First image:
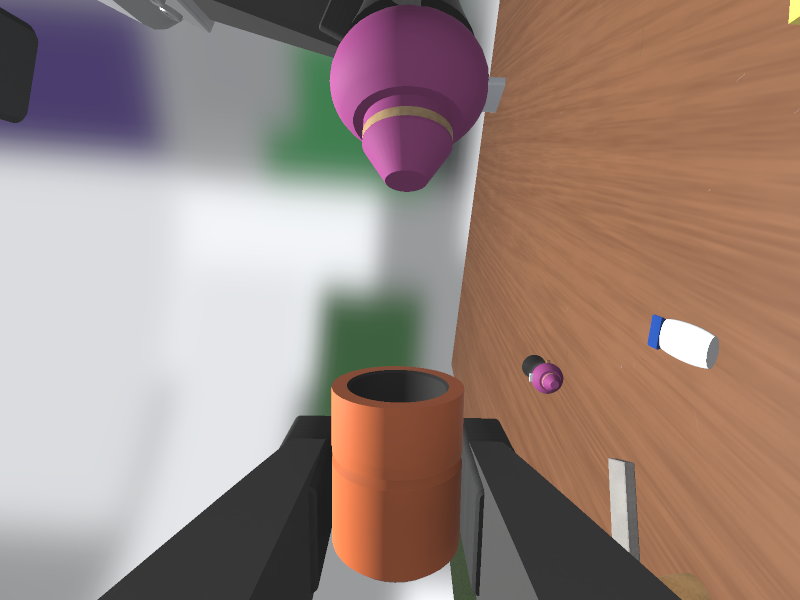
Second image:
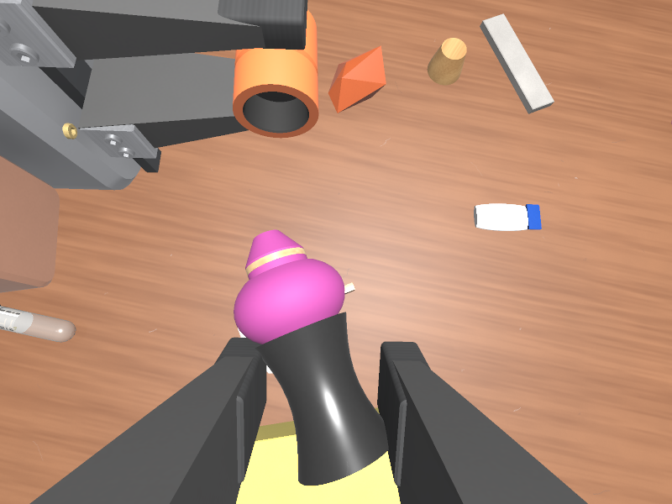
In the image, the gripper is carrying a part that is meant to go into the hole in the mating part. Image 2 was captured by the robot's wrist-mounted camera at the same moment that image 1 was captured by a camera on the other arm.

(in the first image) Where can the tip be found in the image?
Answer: [406, 181]

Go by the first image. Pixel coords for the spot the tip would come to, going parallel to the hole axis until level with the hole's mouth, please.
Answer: [402, 388]

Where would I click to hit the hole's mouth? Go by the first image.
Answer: [397, 384]

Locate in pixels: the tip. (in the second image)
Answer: [266, 236]

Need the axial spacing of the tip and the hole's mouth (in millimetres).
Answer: 35.9

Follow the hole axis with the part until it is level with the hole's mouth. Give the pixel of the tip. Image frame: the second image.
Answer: [269, 116]

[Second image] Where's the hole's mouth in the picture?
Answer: [276, 114]

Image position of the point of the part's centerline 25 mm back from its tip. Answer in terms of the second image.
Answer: [300, 327]

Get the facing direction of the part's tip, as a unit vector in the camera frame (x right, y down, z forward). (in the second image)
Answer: [-0.37, -0.90, 0.21]

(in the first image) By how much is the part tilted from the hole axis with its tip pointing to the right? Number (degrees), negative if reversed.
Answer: -1

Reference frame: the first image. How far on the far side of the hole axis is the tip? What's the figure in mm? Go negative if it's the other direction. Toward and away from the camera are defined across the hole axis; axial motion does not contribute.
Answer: -2.2

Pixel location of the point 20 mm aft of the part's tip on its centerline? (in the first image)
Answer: [409, 80]

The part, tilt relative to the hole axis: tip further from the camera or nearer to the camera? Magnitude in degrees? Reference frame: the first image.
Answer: 20° nearer

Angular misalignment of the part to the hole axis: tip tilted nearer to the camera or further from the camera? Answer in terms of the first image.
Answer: nearer

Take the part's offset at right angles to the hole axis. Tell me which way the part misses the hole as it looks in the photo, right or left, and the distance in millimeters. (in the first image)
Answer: Right, 0.9 millimeters

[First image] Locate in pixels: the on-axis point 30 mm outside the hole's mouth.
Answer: [400, 217]
